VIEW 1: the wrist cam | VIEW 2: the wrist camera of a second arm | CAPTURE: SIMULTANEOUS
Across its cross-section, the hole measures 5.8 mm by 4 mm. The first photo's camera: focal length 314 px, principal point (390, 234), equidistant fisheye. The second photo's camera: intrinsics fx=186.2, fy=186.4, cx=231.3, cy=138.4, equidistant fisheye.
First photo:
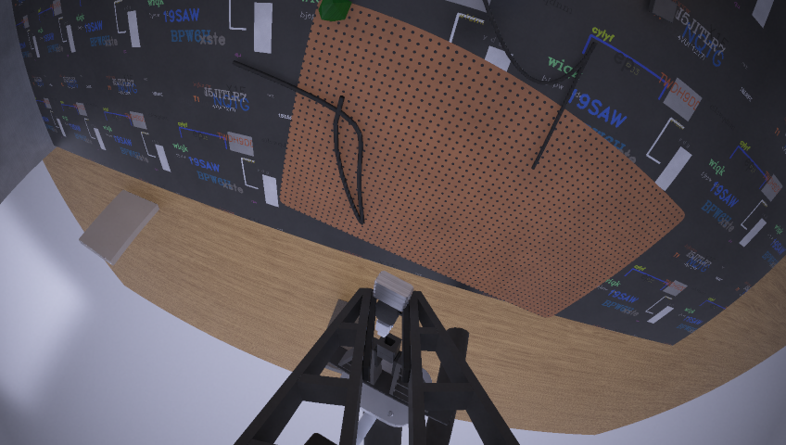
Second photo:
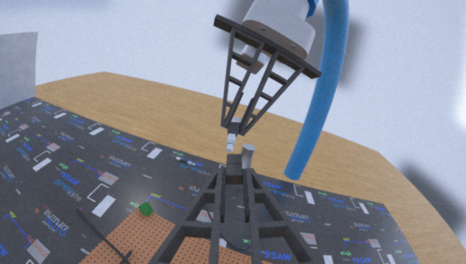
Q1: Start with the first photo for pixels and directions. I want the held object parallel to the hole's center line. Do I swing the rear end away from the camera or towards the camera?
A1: Away
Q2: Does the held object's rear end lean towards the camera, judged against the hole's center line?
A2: Yes
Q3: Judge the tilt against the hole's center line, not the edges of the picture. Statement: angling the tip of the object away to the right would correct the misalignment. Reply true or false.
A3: true
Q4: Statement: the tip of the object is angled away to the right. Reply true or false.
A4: false
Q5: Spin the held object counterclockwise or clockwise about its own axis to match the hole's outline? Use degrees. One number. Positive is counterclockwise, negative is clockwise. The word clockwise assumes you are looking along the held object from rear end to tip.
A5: -1
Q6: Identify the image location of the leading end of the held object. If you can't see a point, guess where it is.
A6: (382, 333)
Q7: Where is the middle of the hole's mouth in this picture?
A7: (389, 341)
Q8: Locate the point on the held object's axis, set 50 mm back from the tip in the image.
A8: (391, 294)
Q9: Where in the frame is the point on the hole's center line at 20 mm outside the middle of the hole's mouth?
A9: (390, 328)
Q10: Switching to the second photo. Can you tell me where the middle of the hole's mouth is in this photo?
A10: (234, 158)
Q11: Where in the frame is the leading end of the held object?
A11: (229, 150)
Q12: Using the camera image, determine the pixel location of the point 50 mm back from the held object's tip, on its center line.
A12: (234, 123)
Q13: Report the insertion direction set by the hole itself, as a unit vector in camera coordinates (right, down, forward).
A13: [0.00, 0.48, -0.88]
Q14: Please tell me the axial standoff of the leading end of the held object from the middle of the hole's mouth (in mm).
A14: 9.9 mm
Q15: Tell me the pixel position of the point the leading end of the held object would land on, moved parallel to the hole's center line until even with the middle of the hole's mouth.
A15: (229, 157)
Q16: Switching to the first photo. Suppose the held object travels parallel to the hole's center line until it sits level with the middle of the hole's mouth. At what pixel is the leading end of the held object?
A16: (382, 340)
